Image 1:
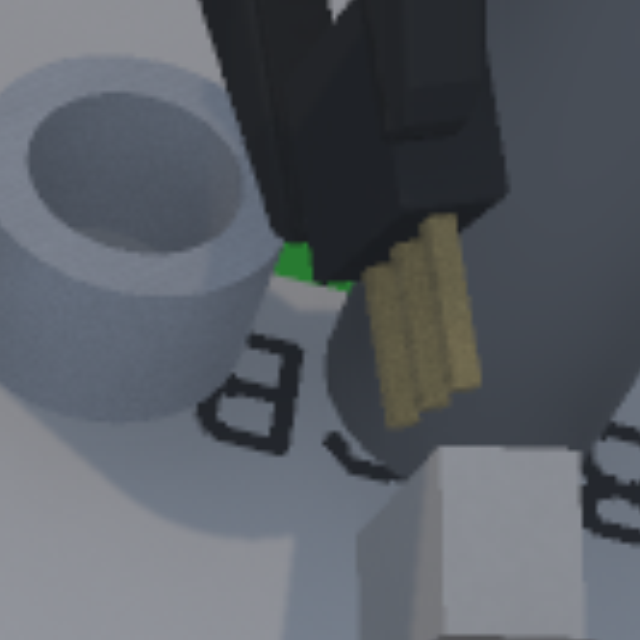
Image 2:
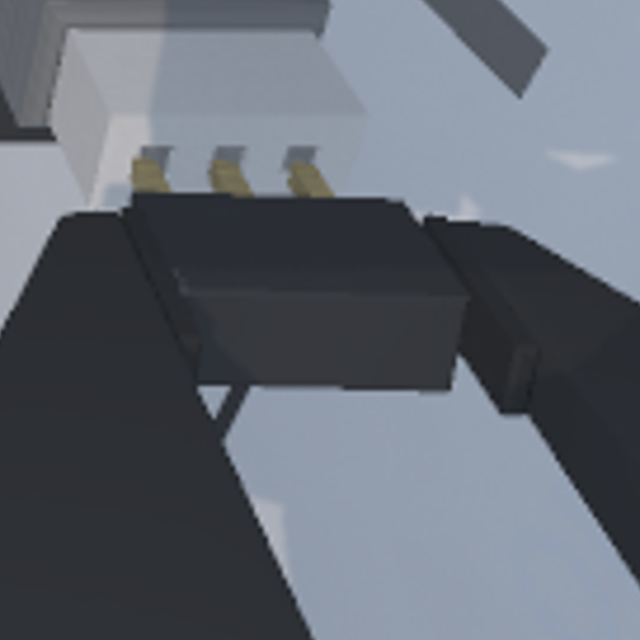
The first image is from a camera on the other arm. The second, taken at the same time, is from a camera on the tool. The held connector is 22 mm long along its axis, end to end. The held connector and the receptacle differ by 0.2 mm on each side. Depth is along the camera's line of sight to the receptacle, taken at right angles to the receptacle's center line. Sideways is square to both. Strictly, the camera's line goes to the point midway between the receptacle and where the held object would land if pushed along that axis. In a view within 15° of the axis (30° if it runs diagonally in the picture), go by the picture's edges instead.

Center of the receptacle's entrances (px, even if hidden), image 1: [460, 495]
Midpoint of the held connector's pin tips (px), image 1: [432, 408]
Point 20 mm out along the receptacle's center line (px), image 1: [453, 169]
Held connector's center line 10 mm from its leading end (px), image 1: [405, 236]
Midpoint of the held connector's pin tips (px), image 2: [222, 171]
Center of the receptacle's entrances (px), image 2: [228, 162]
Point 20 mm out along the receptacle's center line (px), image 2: [338, 356]
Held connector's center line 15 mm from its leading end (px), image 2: [281, 280]
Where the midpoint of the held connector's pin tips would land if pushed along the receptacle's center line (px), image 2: [200, 134]
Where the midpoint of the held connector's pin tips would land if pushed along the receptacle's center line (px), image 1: [433, 481]

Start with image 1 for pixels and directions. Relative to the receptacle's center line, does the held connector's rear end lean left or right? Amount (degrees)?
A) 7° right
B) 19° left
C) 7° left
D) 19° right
C

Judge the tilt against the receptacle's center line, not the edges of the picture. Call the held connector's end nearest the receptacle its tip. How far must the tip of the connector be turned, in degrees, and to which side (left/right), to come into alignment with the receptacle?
7 degrees, left

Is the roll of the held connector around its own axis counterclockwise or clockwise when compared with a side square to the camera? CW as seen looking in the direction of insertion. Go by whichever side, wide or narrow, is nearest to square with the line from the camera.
Counterclockwise

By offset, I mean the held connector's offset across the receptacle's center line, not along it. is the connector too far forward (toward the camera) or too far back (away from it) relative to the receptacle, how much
too far forward, 3 mm

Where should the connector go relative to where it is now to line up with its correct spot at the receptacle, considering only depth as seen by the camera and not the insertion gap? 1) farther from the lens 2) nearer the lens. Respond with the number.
1

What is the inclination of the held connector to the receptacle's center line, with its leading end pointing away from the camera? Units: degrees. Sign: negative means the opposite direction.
10
